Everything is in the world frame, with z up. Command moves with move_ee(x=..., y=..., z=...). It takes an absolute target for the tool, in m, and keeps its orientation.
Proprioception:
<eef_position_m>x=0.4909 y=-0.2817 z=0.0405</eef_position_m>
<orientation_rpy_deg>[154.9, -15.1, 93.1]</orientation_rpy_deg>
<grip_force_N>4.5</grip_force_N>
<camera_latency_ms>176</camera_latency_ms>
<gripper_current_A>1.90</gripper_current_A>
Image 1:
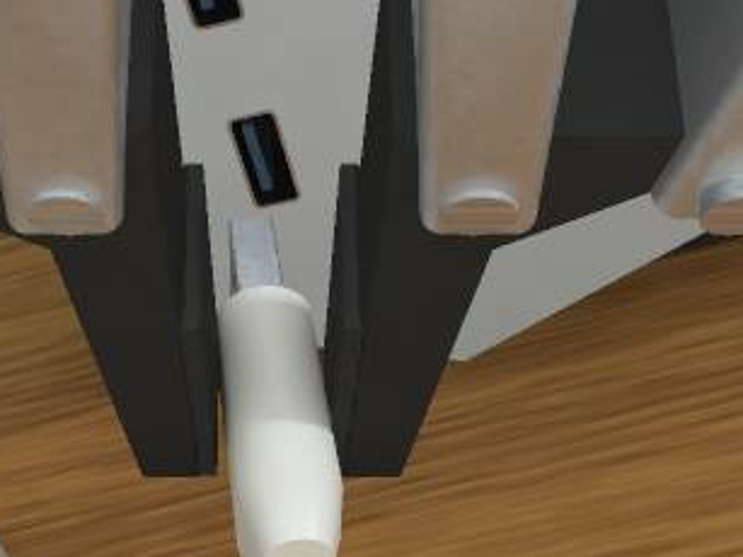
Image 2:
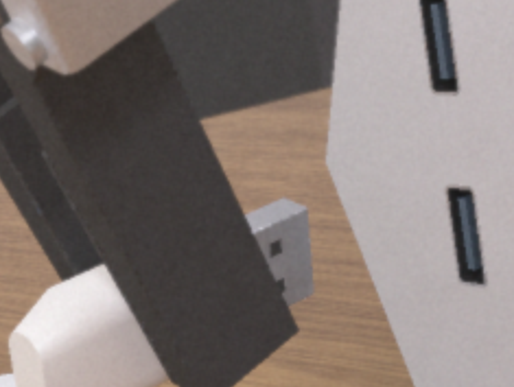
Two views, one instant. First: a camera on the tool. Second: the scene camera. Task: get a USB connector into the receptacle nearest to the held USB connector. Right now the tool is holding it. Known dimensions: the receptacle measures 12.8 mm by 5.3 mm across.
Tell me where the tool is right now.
x=0.4909 y=-0.2817 z=0.0405

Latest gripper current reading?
1.90 A

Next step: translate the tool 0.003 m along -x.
move_ee(x=0.4879, y=-0.2817, z=0.0405)
